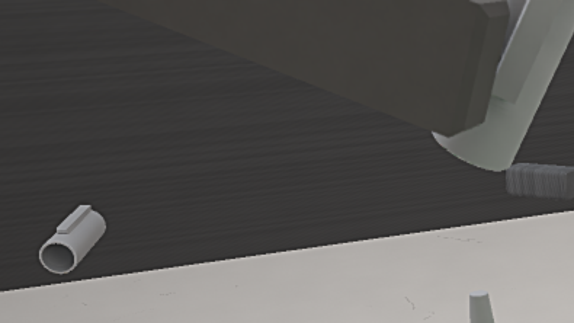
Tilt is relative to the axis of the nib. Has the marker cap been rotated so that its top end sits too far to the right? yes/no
yes
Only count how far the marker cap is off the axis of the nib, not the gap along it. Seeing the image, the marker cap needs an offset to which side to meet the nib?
The left
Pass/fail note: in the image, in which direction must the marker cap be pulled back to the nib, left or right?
Left
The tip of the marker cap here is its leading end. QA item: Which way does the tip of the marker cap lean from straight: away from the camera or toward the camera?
The tip leans 13.9° away from the camera.
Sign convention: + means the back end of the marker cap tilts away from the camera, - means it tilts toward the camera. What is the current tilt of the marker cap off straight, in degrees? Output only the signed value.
-13.9
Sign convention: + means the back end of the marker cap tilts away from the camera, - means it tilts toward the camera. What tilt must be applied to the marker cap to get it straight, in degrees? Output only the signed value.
+13.9
